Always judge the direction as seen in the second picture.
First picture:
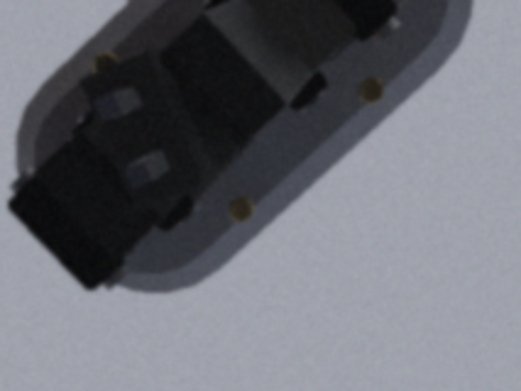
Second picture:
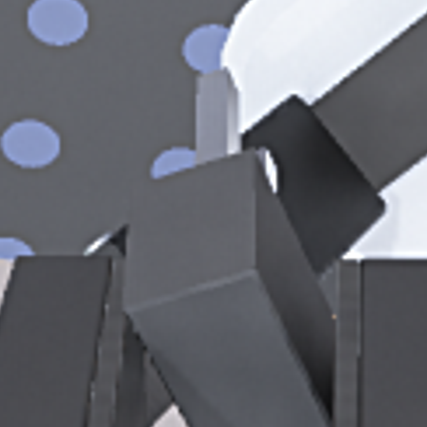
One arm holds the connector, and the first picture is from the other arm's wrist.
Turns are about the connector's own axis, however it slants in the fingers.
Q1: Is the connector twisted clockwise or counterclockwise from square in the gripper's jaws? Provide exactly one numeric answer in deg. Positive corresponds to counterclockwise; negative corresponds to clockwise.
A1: 19
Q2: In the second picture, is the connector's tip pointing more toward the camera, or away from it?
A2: Away
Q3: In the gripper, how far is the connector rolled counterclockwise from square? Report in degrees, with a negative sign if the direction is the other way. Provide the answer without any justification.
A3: 19
